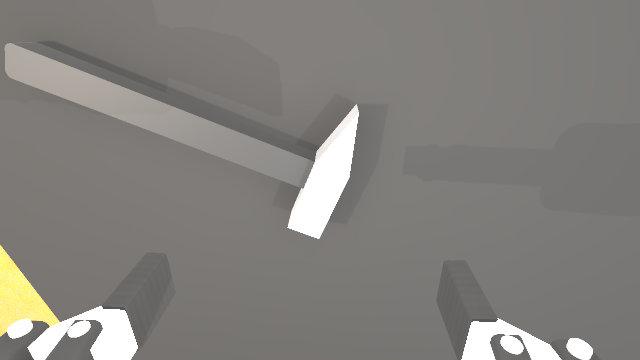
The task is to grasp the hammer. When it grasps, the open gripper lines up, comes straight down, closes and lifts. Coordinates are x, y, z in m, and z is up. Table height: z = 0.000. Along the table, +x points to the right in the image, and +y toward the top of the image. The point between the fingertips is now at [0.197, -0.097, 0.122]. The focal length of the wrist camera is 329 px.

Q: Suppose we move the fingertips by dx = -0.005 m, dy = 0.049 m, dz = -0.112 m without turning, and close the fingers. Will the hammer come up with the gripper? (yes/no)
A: no

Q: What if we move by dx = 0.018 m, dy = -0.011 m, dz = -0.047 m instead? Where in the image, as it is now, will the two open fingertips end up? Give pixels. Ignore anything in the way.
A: [256, 225] and [445, 229]

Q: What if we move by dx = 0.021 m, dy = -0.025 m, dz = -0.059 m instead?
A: [269, 236] and [441, 240]

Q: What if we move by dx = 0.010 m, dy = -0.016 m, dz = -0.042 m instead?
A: [238, 240] and [429, 245]

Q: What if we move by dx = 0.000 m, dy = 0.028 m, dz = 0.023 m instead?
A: [107, 248] and [485, 258]

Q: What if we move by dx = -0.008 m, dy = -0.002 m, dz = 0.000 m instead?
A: [151, 277] and [415, 285]

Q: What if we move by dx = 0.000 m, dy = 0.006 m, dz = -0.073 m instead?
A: [231, 171] and [401, 173]
